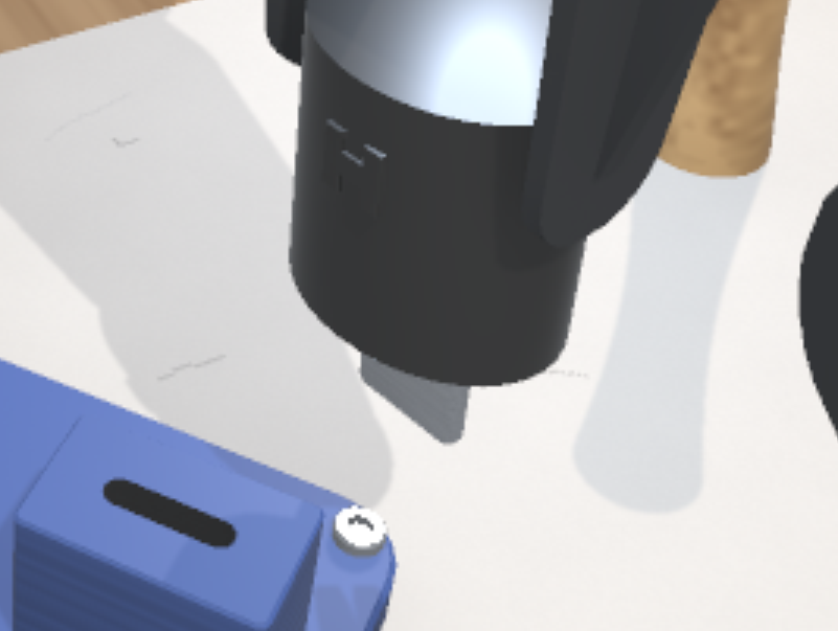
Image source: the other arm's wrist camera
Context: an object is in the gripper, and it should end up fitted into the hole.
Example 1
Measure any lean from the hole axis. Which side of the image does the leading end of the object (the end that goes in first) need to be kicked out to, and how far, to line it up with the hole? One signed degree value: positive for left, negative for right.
2.7°
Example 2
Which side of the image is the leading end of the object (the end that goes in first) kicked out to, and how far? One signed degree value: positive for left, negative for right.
-2.7°
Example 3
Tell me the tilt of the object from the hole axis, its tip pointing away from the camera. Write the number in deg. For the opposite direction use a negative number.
-0.5
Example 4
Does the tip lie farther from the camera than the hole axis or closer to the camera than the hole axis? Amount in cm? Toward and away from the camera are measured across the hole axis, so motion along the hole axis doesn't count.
farther, 1.9 cm
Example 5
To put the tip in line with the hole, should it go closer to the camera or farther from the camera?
closer
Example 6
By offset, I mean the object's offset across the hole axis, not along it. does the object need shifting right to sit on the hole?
no
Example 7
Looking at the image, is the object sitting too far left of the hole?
No
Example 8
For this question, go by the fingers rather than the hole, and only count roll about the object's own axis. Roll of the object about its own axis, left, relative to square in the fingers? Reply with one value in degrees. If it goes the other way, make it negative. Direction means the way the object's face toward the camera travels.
0.0
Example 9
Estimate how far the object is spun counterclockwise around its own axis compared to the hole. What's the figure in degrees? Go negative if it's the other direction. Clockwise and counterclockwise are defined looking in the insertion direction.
-26.1
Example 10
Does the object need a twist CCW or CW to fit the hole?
It needs a 26.1° twist CCW.
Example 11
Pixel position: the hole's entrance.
[168, 512]
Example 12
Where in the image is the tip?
[409, 406]
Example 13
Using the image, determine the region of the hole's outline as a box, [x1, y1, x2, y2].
[97, 473, 241, 553]
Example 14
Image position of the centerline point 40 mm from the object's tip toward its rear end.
[446, 109]
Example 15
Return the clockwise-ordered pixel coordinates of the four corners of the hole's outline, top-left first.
[112, 473], [241, 527], [227, 553], [97, 497]
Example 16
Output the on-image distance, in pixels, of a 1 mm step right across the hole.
9.8
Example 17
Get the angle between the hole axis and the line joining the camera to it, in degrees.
40.0°
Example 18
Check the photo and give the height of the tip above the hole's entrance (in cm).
0.2 cm
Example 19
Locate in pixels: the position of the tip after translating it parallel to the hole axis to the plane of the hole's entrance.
[406, 421]
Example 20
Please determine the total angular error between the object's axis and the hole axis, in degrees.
2.7°
